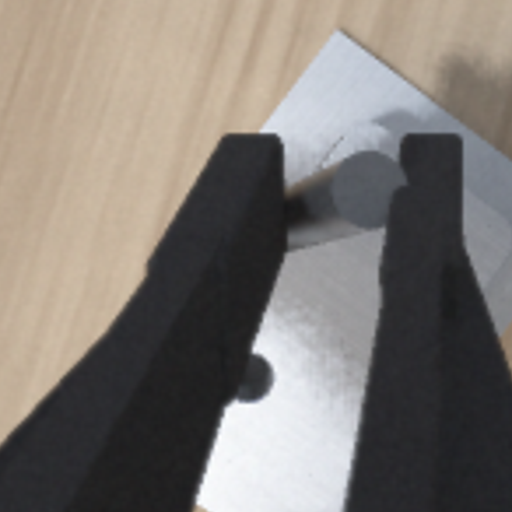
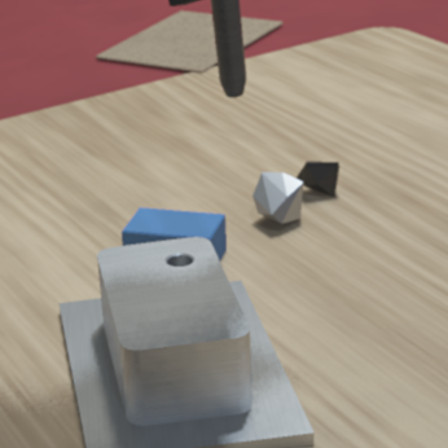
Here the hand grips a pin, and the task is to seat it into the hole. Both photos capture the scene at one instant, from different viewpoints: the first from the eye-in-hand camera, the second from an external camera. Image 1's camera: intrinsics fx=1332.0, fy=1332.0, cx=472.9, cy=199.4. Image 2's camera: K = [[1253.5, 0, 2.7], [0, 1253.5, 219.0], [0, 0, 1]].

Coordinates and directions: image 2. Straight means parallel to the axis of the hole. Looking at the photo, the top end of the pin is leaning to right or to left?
left

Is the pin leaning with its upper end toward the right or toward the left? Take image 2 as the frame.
Its upper end is leaning toward the left.

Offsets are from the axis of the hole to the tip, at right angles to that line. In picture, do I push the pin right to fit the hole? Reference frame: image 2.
No

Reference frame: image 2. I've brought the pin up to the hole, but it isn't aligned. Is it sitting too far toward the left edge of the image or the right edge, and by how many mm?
The right edge, 19.4 mm

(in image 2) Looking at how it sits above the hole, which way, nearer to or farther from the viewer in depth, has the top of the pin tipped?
Toward the viewer

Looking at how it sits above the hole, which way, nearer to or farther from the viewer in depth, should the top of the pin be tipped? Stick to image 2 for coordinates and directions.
Away from the viewer

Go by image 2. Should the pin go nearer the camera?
No

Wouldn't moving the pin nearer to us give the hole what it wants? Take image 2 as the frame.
No

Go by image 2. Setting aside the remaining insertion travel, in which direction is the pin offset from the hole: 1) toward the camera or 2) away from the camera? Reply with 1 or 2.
1
